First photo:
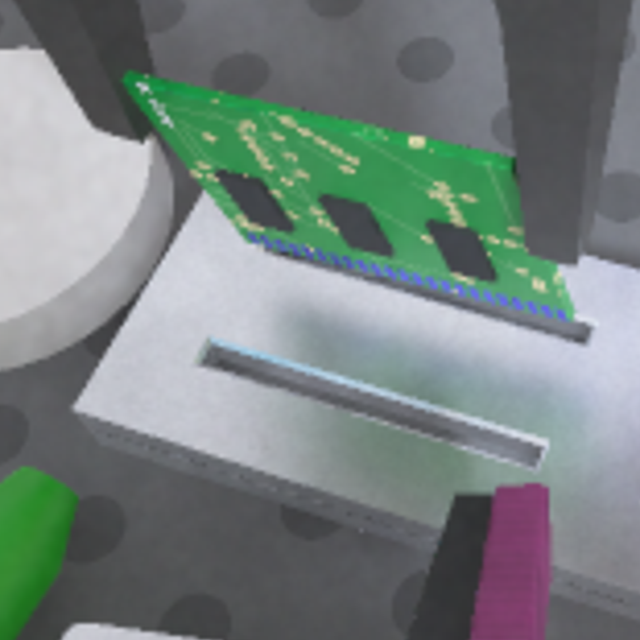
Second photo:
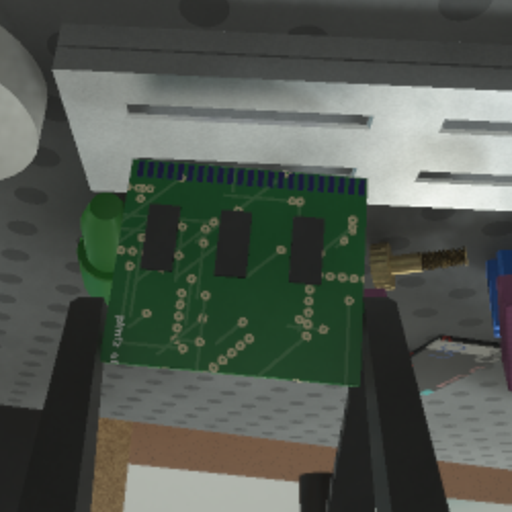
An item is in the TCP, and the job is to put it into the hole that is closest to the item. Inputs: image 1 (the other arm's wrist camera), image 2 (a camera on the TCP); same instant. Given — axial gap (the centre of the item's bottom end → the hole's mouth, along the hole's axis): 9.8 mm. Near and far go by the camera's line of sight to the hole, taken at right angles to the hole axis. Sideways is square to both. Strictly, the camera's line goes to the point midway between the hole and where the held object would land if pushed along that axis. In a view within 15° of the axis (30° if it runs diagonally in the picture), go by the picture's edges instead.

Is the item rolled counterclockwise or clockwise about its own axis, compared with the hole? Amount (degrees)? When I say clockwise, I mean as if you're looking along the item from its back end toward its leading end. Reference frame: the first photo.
counterclockwise, 1°
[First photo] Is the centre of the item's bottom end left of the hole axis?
yes
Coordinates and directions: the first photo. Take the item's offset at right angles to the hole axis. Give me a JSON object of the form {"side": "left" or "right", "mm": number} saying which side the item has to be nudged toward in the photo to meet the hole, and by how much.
{"side": "right", "mm": 2.0}
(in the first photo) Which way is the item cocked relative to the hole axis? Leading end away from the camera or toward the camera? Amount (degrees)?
away, 3°
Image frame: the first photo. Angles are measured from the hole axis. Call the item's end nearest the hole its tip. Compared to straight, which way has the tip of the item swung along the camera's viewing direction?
Away from the camera
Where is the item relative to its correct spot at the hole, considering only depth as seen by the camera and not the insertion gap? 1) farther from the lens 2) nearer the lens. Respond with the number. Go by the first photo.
2
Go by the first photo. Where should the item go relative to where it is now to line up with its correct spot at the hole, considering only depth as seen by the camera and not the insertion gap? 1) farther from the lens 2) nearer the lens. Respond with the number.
1
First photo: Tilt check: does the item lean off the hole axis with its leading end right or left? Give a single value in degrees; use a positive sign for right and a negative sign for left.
6
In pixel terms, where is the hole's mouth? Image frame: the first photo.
(425, 284)
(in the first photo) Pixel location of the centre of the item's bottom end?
(407, 276)
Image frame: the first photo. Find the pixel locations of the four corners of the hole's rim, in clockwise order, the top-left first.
(273, 229), (593, 323), (585, 342), (262, 248)
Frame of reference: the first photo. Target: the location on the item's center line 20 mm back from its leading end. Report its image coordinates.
(365, 207)
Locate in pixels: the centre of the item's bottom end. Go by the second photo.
(249, 169)
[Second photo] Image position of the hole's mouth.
(247, 116)
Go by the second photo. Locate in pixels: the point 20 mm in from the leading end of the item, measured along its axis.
(239, 263)
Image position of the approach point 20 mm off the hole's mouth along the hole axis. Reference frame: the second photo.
(243, 202)
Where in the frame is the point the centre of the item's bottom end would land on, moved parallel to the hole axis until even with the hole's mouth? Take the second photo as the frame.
(250, 129)
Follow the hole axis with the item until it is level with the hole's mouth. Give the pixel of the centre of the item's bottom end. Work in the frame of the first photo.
(418, 311)
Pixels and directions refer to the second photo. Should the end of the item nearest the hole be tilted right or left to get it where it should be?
left
